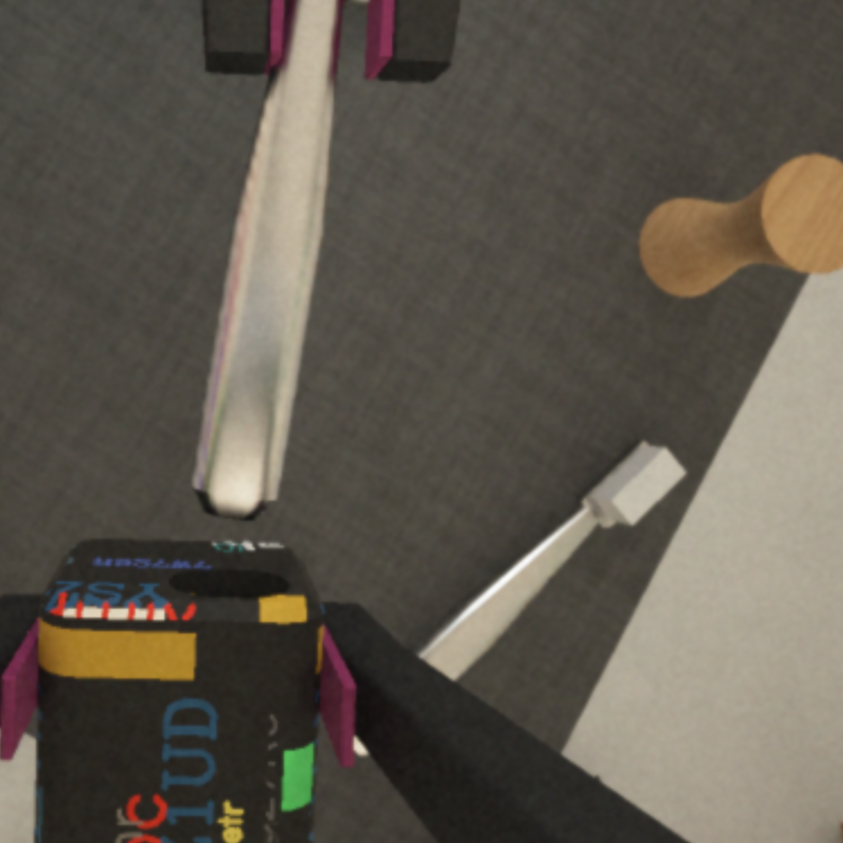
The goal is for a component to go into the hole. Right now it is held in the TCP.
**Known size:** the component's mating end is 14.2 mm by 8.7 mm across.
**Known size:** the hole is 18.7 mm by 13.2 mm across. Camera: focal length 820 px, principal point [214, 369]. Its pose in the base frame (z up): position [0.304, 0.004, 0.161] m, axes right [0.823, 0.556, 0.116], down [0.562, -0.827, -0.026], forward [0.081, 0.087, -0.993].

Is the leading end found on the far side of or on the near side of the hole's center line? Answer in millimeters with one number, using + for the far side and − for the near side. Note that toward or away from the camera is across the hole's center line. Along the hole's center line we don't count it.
5
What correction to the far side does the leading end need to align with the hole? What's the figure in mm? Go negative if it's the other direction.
-5
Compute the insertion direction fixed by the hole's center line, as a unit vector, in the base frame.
[0.54, -0.84, -0.10]
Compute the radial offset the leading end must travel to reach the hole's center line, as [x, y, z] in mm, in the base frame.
[-0.1, -0.7, 5.4]
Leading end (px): [229, 514]
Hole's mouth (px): [229, 582]
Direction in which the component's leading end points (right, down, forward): [-0.16, 0.98, 0.10]
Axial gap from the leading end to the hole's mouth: 9 mm
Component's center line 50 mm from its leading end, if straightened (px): [242, 196]
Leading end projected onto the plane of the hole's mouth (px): [227, 571]
